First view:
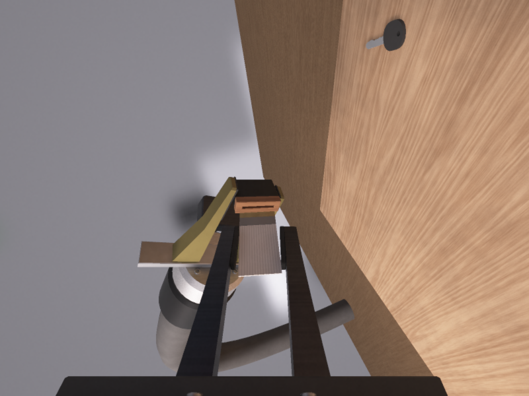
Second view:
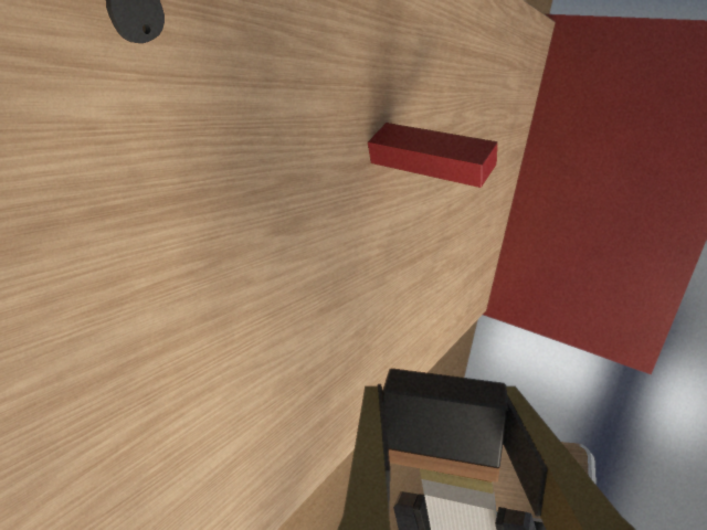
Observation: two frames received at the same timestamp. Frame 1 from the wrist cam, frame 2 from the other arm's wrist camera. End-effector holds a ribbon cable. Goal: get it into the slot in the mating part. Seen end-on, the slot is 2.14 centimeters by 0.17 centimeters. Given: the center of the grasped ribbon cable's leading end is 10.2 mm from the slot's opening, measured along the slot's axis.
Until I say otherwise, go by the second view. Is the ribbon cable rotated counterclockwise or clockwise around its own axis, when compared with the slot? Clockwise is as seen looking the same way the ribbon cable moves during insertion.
counterclockwise
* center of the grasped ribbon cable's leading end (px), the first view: (257, 212)

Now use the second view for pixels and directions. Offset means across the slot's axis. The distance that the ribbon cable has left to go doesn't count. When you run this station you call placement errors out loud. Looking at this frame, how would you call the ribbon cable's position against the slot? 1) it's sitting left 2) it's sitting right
2

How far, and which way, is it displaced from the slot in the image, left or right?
4.2 mm right
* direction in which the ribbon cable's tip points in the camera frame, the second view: [-0.19, -0.93, -0.32]

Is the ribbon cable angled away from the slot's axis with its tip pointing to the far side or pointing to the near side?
far side

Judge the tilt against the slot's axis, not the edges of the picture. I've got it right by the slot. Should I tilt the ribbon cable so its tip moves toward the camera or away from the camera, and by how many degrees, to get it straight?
Tip toward the camera, 3°
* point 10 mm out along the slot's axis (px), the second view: (438, 485)

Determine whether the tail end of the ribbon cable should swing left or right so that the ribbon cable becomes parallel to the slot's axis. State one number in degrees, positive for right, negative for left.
-10

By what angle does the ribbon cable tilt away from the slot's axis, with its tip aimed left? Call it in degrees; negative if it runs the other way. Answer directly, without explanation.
10
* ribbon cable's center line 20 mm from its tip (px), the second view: (462, 526)
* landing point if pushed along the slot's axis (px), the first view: (253, 201)
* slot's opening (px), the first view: (258, 207)
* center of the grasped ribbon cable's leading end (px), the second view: (454, 473)
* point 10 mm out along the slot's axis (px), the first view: (262, 218)
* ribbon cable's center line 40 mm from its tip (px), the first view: (260, 273)

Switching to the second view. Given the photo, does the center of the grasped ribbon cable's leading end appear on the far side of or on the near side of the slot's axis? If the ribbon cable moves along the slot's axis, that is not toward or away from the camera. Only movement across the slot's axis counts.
far side

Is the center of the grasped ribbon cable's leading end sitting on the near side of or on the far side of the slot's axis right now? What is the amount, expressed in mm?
far side, 5.2 mm
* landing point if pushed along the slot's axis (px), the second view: (456, 446)
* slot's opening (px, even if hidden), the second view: (440, 458)
